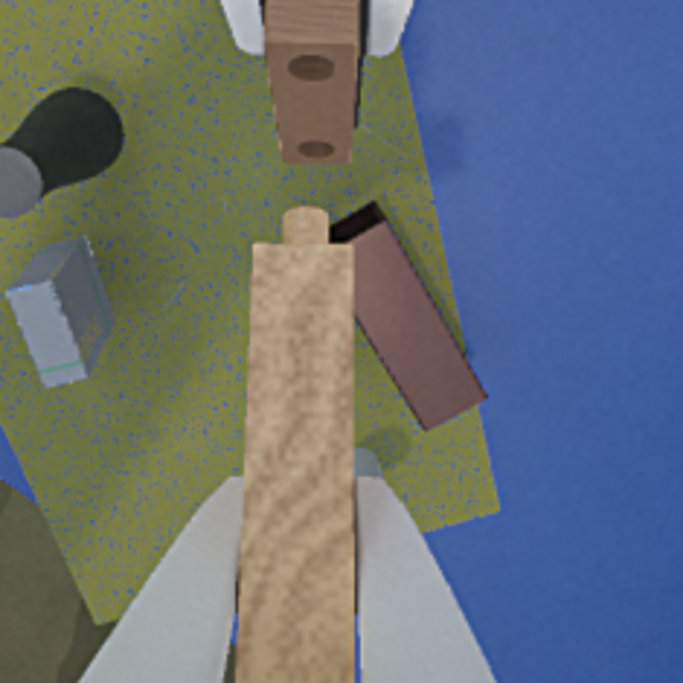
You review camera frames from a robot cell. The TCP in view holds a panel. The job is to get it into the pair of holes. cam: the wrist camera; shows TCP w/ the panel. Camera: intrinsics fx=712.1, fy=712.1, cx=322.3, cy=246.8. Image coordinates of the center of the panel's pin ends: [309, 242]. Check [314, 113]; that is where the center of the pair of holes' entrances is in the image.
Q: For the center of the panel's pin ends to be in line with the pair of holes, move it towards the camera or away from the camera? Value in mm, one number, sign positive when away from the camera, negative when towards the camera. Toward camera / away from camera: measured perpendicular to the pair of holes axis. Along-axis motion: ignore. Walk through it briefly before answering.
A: Tip at [309, 242], pair of holes at [314, 113]
Gap along the axis ≈ 28.2 mm
Pushed straight in, it lands at [313, 126]
Its miss has a component of 13.2 px away from the camera
Scale that way ≈ 2.08 px/mm
Offset = 13.2 / 2.08 = 6.3 mm
So: -6.3

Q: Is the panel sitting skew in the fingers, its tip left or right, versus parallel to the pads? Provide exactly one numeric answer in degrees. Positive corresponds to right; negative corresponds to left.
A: 0

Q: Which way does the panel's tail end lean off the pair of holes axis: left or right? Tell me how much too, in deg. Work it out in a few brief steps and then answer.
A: Tip at [309, 242]
50 mm back along its center line: [305, 482]
If it were straight, that would be at [299, 482]
The difference has a component of 5.7 px right
At about 5.05 px/mm, that's 5.7 / 5.05 = 1.1 mm
Its tail end leans asin(1.1 / 50) = 1° that way, so its tip points left
So: 1 degree right
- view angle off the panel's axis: 72 degrees
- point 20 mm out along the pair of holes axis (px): [310, 197]
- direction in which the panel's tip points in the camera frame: [0.01, -0.95, 0.30]
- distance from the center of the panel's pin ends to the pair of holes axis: 6.3 mm
